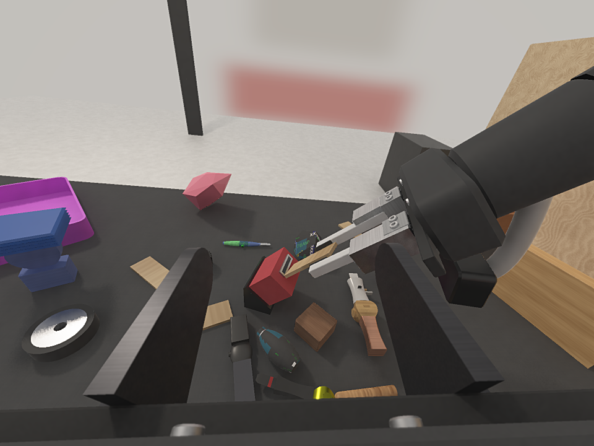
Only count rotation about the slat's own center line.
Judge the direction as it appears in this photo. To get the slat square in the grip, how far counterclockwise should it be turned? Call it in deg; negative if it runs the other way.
+14
